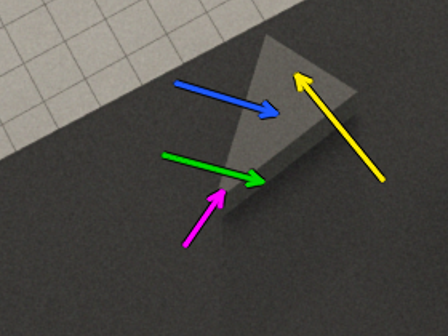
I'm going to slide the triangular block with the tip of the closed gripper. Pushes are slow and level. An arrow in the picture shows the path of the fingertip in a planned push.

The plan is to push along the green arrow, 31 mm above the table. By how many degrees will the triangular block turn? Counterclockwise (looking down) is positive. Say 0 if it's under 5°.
39
